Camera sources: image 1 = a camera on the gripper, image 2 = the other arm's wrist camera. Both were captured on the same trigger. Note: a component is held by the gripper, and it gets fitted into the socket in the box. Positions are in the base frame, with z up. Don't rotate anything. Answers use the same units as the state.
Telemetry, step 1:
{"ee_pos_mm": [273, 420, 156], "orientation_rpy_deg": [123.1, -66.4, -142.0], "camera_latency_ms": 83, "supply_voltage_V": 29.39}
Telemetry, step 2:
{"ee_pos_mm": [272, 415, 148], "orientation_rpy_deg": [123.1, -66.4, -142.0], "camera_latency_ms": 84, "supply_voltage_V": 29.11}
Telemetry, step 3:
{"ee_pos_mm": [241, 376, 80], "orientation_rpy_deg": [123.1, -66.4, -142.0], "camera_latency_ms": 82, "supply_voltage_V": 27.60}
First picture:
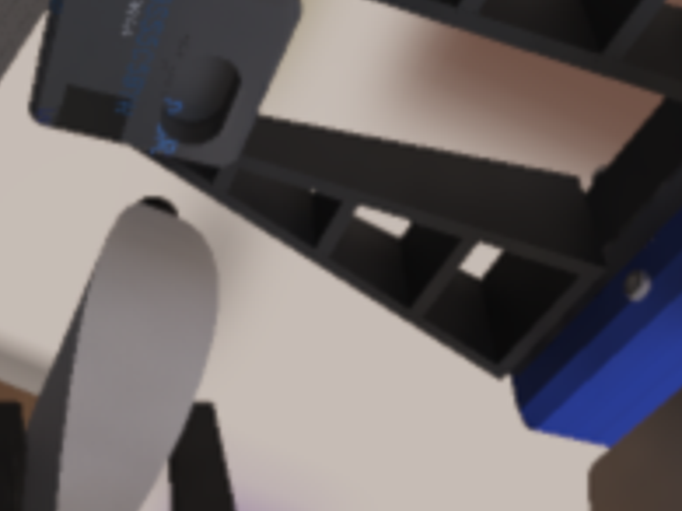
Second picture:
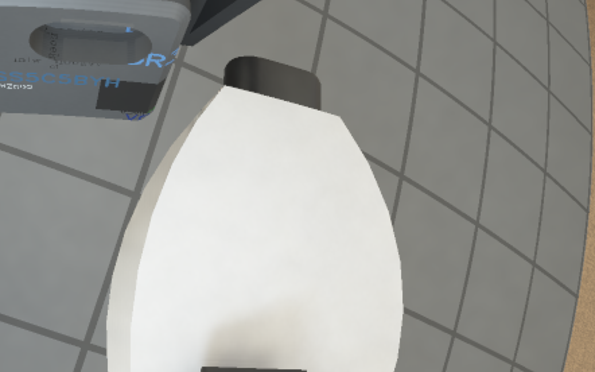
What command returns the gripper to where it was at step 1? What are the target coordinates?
[273, 420, 156]
